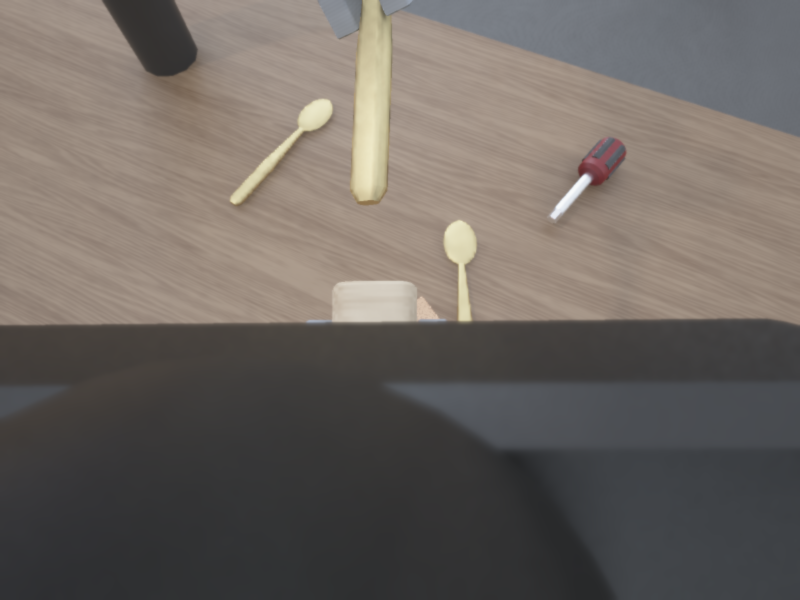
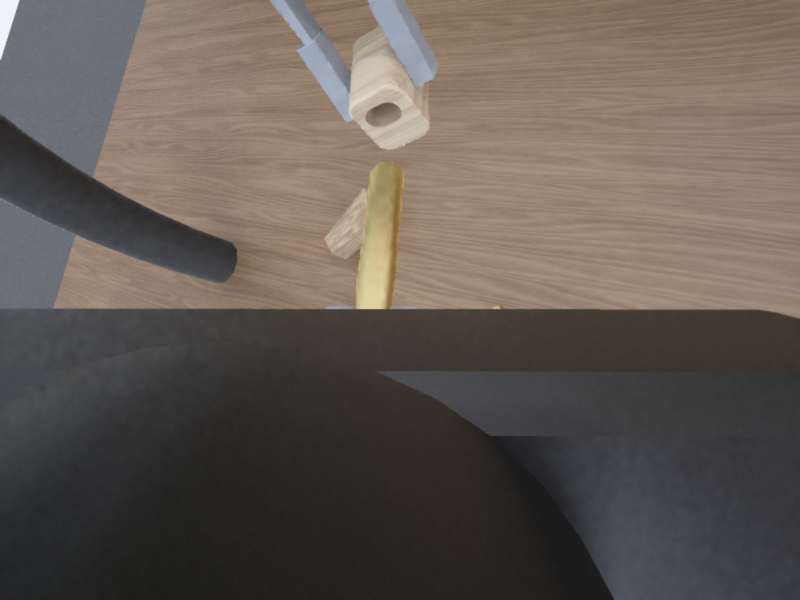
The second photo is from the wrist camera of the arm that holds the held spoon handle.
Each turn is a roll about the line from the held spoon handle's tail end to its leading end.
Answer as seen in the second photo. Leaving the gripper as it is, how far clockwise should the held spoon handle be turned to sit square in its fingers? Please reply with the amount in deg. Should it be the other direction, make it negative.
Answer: 7.9
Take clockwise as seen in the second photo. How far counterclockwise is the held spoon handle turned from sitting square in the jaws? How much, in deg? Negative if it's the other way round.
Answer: 7.9
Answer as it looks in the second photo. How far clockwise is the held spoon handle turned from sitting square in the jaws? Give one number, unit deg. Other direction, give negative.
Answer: -7.9
